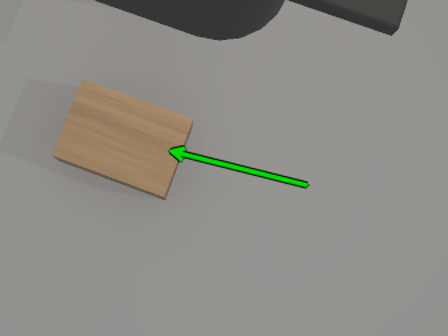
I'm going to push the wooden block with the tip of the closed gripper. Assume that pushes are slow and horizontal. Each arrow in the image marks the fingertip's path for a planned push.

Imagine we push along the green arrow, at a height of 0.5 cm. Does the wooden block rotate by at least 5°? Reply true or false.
false
